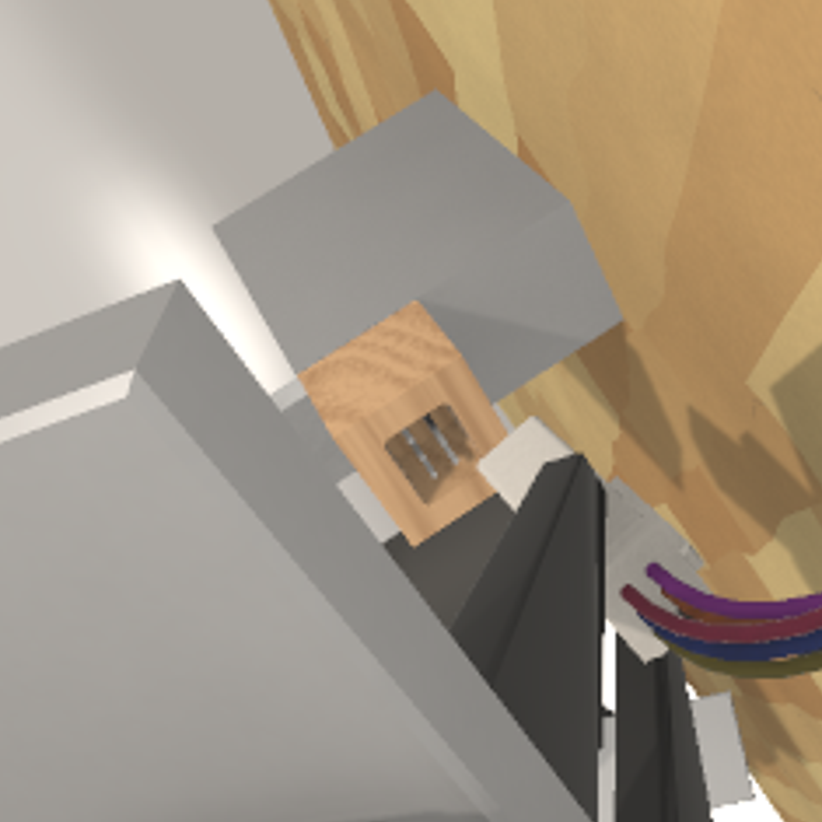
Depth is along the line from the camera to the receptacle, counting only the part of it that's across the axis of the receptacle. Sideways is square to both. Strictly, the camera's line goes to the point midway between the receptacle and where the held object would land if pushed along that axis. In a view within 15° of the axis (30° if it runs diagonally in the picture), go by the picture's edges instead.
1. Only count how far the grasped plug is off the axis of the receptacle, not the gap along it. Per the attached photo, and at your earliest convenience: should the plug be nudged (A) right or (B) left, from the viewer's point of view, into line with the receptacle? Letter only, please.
B
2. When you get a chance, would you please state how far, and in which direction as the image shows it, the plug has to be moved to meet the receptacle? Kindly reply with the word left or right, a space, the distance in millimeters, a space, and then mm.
left 7.5 mm
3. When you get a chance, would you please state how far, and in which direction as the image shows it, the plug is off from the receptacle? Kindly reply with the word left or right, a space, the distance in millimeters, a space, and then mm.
right 7.5 mm
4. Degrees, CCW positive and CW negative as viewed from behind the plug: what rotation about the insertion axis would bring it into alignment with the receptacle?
-7°
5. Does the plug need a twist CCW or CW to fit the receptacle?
It needs a 7° twist CW.
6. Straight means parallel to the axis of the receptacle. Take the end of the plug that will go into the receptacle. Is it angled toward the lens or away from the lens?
Away from the lens
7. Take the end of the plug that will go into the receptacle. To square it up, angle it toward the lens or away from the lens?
Toward the lens
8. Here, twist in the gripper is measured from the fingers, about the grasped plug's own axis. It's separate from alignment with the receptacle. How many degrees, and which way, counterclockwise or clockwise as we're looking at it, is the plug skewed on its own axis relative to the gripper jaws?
7 degrees counterclockwise
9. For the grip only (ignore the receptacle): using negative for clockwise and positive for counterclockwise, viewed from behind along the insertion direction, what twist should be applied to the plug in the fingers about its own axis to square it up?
-7°
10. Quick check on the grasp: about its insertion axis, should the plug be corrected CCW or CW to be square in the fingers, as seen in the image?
CW
